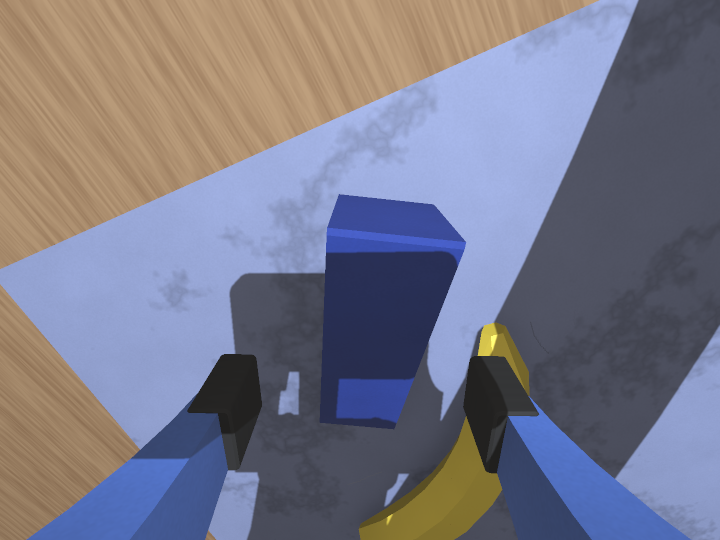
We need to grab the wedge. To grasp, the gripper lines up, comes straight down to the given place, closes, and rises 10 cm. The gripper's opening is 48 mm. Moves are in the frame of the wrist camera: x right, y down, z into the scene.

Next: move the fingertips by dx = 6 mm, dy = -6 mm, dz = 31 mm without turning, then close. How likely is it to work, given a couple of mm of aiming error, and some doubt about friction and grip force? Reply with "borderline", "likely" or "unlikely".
borderline
